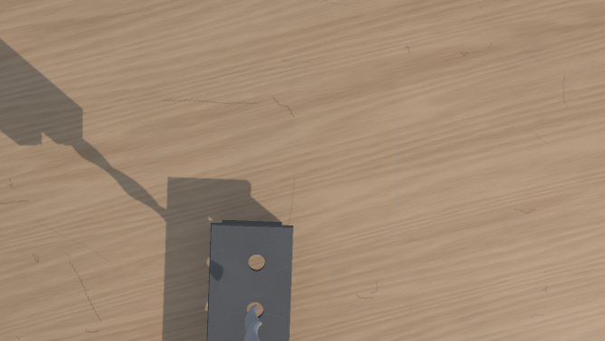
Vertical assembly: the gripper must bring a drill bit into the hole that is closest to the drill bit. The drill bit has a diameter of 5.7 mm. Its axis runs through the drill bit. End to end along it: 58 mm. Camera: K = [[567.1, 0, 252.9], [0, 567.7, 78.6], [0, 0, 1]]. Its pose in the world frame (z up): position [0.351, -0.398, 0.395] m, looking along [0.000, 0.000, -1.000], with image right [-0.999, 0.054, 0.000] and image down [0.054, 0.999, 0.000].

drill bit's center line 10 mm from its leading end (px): [253, 325]
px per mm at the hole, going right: 2.8
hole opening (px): [254, 310]
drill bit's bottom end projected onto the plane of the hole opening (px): [253, 301]
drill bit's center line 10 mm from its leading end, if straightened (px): [253, 325]
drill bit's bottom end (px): [253, 312]
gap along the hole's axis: 10.0 mm

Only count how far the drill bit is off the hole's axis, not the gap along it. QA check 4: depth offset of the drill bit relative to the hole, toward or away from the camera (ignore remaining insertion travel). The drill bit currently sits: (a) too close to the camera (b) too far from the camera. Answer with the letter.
a

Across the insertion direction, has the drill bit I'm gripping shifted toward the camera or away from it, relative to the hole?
It has shifted toward the camera.

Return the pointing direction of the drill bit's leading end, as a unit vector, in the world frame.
[0.00, 0.00, -1.00]

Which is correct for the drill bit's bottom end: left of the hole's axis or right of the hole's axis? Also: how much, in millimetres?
0.5 mm left

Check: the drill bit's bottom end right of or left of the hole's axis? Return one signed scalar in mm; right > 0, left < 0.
-0.5

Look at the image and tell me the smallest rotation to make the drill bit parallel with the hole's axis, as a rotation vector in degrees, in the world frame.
[0, 0, 0]

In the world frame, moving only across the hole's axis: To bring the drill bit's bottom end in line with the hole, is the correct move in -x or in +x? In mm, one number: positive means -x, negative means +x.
+0.4
